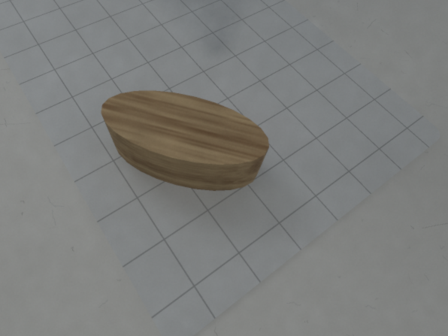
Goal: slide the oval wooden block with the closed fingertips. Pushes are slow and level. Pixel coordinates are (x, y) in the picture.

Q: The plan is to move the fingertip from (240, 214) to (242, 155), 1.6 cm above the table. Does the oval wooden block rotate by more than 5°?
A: Yes.
